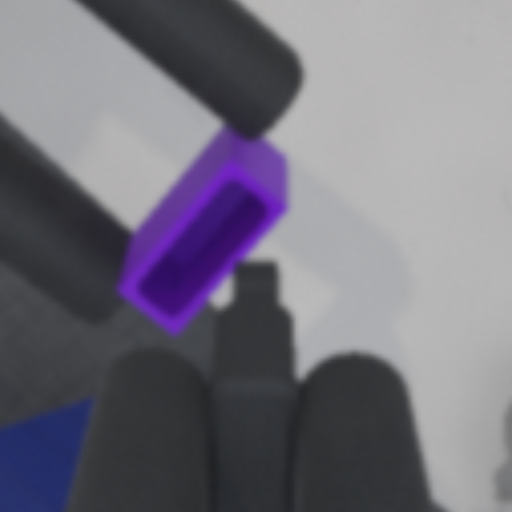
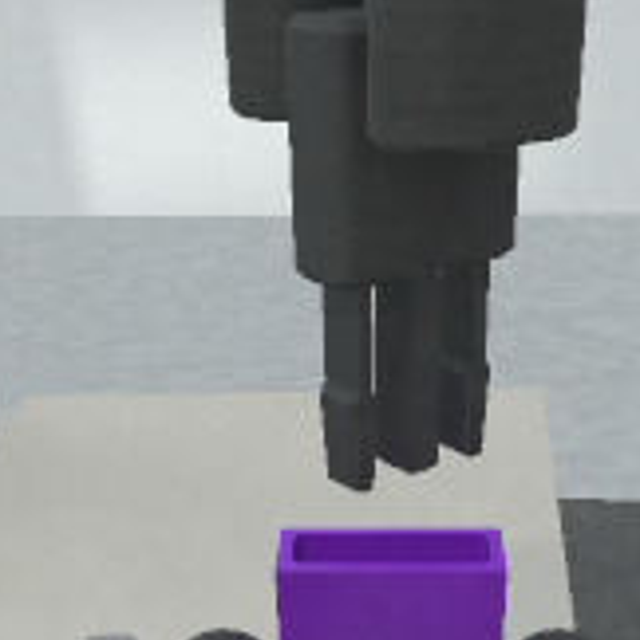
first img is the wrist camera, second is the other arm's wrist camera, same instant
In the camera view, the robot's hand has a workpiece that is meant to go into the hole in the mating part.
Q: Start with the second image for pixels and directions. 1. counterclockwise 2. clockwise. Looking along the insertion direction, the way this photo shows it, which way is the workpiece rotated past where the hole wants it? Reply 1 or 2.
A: 1
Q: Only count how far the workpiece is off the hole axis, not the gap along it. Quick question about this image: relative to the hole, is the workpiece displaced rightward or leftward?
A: It's displaced rightward.
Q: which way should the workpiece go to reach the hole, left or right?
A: left
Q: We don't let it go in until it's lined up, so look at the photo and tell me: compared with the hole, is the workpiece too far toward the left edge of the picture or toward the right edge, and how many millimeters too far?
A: Toward the right edge, 1.6 mm
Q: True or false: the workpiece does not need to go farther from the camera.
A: True
